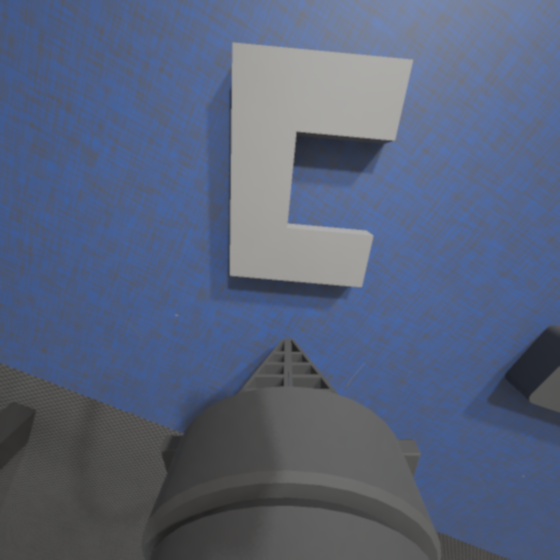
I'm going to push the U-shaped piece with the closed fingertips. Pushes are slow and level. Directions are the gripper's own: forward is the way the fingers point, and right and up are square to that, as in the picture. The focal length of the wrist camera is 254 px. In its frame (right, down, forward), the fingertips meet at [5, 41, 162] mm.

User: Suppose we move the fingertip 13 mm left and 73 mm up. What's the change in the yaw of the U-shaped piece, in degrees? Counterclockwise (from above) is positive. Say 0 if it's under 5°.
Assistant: -10

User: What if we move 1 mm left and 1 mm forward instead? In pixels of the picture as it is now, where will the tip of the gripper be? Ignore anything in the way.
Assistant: [286, 343]
